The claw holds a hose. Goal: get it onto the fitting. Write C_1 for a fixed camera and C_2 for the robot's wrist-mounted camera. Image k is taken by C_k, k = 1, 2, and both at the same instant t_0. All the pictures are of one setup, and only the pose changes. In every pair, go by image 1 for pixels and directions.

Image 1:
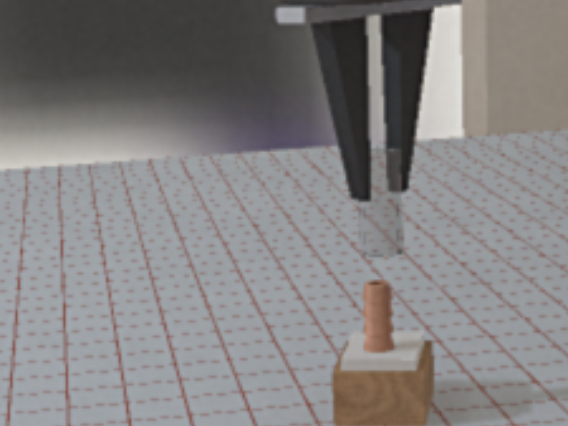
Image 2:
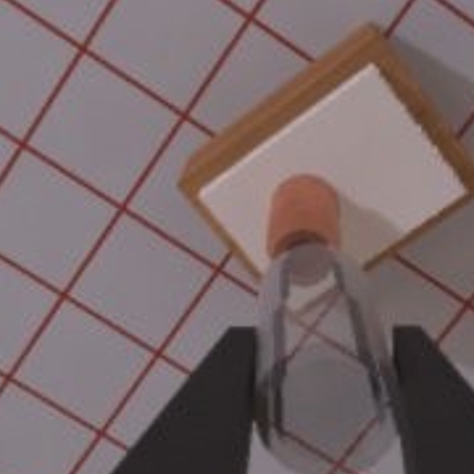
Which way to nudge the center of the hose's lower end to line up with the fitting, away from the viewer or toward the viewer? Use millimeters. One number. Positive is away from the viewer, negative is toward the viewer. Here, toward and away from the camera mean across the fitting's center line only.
-0.1

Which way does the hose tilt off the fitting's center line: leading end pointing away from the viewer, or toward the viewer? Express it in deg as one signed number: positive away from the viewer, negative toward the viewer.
-5
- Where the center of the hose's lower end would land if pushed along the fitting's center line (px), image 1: [383, 282]
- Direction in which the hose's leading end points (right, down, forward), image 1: [0.06, 0.98, 0.21]

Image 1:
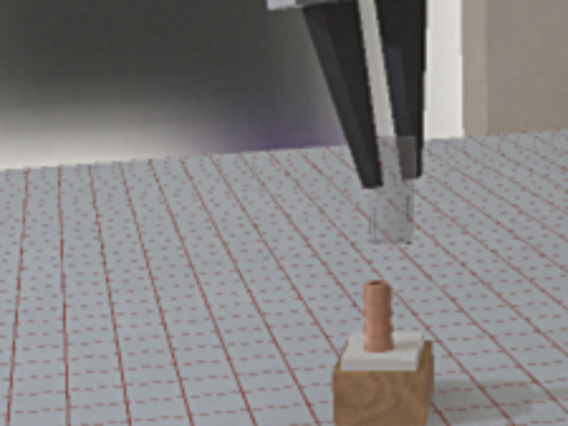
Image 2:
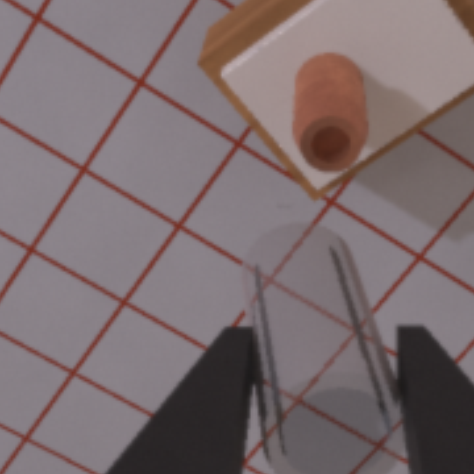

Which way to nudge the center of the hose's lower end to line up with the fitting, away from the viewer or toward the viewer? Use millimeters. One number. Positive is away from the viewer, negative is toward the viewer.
13.2

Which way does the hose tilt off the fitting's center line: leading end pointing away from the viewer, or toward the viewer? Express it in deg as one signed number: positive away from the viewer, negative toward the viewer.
-7
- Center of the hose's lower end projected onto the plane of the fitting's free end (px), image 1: [392, 290]
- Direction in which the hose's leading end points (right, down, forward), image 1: [-0.01, 0.99, 0.17]

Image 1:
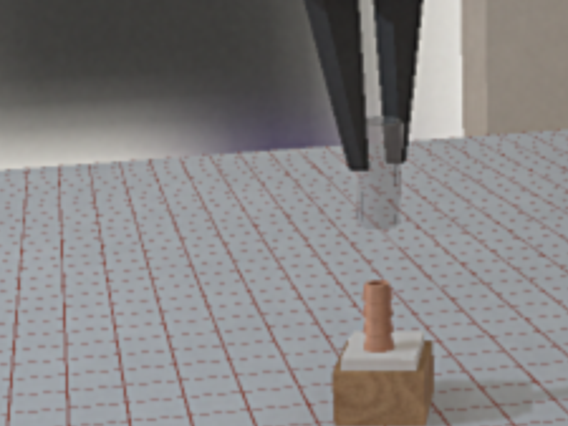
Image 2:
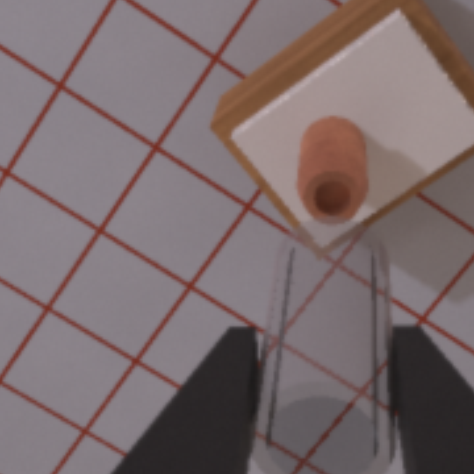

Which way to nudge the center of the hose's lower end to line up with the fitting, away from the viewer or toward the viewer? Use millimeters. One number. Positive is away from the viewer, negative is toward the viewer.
1.1

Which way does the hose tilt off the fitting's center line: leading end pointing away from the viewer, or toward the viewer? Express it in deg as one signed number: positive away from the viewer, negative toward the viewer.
5
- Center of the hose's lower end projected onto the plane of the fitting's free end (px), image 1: [379, 283]
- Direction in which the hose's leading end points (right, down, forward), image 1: [0.00, 0.93, 0.37]

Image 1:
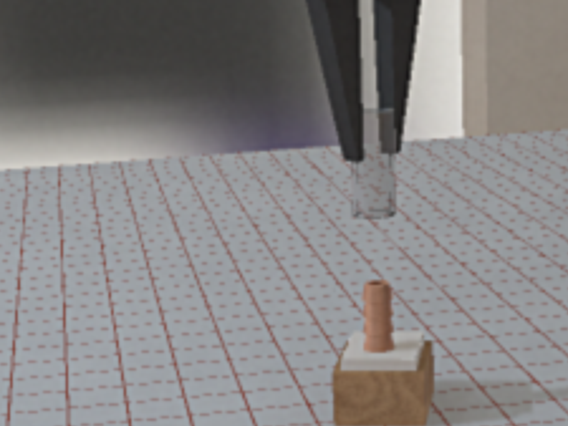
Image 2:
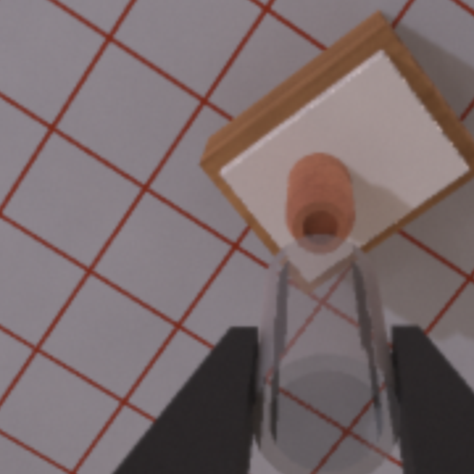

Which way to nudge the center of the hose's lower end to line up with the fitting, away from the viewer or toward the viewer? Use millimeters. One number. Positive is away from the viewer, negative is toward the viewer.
0.1

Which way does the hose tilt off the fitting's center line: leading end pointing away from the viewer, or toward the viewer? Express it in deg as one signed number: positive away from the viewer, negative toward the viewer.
0
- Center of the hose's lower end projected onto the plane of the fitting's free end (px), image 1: [376, 283]
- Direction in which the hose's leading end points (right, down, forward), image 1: [0.04, 0.96, 0.28]

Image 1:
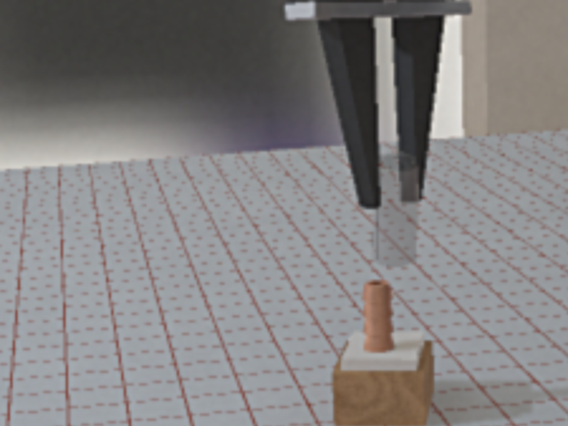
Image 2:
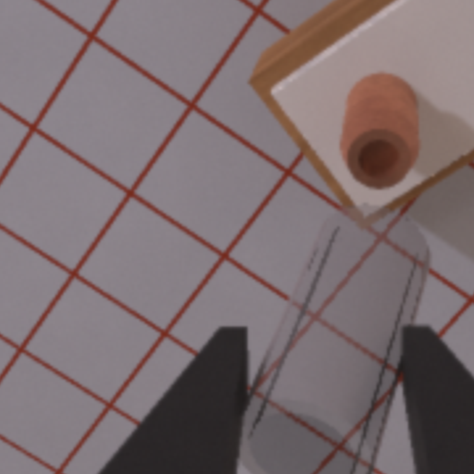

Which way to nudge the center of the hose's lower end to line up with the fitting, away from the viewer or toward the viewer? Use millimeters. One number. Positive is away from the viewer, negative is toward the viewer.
7.7

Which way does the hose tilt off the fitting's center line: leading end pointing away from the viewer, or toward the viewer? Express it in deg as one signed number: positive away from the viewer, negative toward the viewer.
16
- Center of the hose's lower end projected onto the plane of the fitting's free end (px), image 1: [395, 286]
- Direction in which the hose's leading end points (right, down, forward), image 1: [0.03, 0.84, 0.54]
